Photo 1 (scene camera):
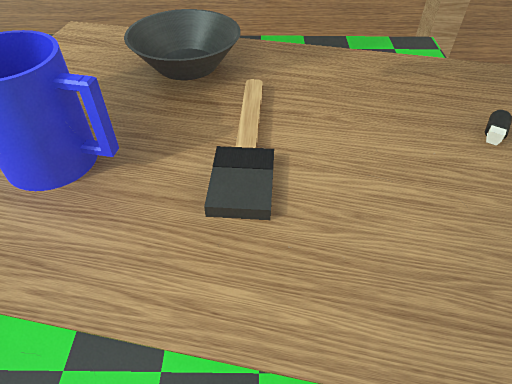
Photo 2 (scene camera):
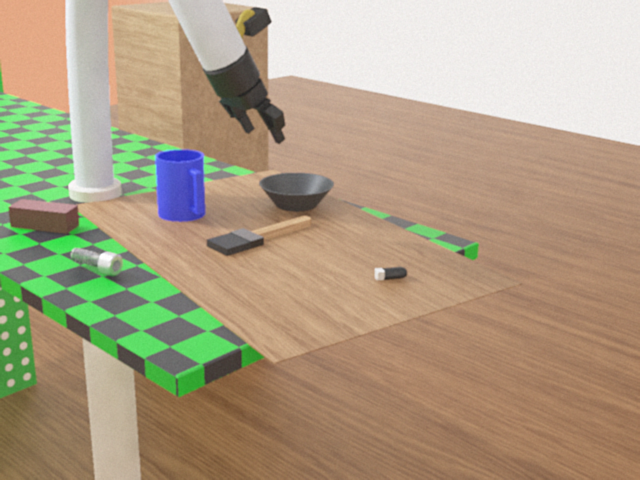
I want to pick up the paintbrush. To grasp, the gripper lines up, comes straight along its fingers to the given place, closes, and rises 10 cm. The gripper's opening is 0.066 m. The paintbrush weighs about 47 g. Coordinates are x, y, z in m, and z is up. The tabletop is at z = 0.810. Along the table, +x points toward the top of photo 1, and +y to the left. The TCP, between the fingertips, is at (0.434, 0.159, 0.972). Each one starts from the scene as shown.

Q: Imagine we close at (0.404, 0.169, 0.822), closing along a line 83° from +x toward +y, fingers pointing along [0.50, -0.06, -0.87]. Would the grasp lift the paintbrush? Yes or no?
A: No

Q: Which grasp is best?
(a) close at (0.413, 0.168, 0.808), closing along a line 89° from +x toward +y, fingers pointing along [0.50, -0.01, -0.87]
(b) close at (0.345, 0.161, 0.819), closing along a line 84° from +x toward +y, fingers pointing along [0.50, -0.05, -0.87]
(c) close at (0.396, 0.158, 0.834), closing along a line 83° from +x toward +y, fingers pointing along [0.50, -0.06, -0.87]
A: (b)

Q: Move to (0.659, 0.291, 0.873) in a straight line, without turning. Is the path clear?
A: Yes

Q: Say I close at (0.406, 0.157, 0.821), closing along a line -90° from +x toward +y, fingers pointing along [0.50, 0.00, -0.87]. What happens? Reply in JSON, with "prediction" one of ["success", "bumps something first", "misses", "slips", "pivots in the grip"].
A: {"prediction": "success"}

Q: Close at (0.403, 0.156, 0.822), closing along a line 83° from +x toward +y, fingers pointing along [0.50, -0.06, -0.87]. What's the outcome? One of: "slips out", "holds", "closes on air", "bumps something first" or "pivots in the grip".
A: holds

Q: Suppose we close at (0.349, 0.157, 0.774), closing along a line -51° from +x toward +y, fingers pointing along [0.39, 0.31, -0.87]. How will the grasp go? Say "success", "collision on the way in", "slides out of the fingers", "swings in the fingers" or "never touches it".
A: collision on the way in
